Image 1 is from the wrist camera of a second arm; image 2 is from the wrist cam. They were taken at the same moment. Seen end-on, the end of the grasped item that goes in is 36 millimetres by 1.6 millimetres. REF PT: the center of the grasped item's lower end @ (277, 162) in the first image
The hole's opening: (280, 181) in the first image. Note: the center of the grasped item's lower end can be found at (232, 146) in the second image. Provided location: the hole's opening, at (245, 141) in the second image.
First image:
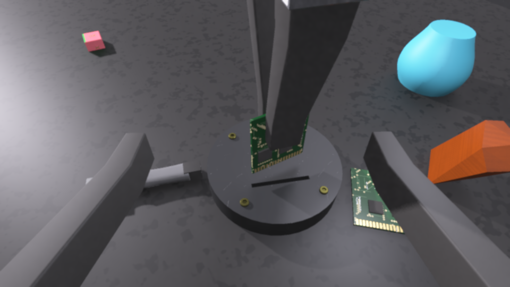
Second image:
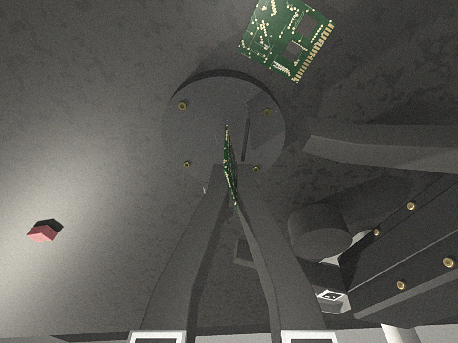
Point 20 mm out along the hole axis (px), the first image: (283, 161)
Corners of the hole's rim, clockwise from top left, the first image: (251, 183), (308, 175), (310, 179), (252, 187)
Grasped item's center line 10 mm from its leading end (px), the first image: (278, 152)
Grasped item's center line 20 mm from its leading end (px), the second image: (232, 165)
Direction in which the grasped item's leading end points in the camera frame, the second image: [0.00, -0.68, 0.73]
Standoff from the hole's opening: 8 mm
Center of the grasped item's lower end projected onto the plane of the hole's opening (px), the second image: (232, 141)
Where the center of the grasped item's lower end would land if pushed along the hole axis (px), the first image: (276, 169)
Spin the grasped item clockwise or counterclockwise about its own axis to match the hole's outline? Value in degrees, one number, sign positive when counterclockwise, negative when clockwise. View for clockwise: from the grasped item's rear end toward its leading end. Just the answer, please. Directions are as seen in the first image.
-16.6
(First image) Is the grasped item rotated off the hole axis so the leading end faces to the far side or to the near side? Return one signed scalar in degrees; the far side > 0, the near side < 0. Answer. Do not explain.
+1.4
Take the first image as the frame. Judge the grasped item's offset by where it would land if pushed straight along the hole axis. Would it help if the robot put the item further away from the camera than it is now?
No
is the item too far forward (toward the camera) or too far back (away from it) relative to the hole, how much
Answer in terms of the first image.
too far back, 9 mm
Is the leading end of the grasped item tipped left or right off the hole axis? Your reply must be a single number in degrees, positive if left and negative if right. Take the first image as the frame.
-1.3
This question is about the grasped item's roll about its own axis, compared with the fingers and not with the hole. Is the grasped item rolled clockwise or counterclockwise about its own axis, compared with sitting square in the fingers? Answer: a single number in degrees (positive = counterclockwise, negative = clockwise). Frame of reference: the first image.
+11.9
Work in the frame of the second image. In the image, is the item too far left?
Yes
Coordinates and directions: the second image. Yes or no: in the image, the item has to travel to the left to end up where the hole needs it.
No
